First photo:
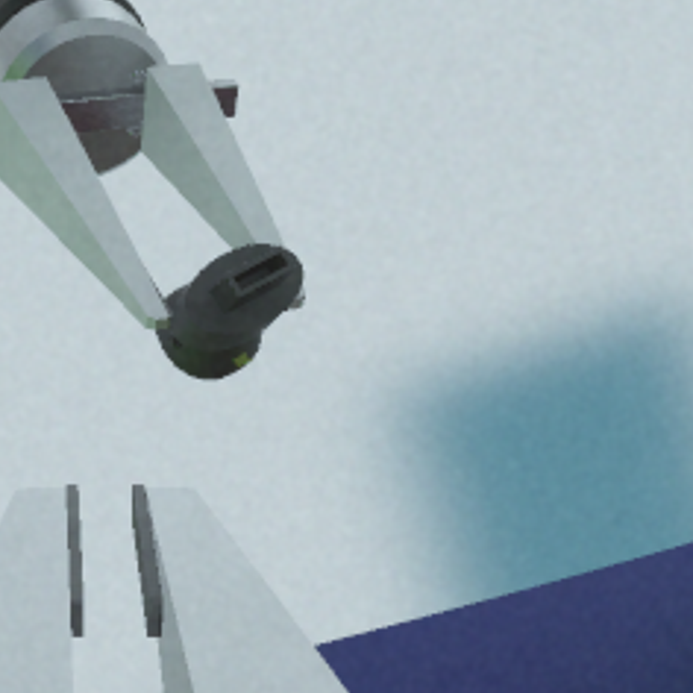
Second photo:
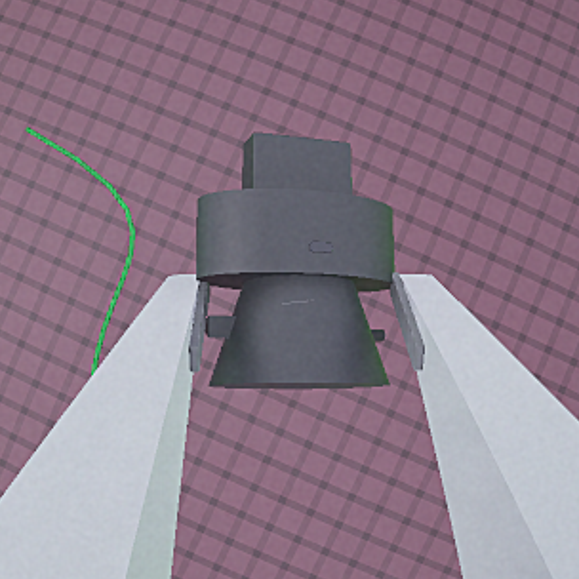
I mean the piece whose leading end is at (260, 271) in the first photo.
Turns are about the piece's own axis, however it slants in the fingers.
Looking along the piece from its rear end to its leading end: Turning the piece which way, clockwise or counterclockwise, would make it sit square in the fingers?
counterclockwise

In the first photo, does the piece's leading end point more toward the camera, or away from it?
toward

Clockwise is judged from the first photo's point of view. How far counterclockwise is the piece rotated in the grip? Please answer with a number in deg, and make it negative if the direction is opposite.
18.4

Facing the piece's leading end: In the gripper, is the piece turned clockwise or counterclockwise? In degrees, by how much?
18.4° counterclockwise

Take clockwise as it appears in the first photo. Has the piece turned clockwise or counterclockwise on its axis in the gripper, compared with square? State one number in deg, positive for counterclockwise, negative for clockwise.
18.4
